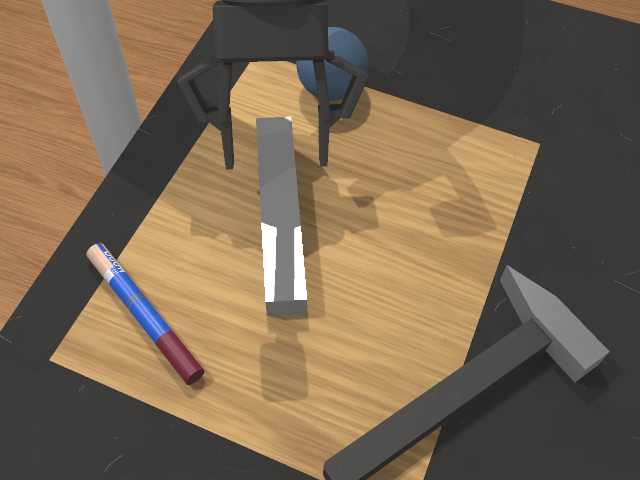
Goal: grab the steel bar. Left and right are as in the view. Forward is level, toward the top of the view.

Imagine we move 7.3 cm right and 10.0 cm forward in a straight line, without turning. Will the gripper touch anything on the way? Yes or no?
Yes
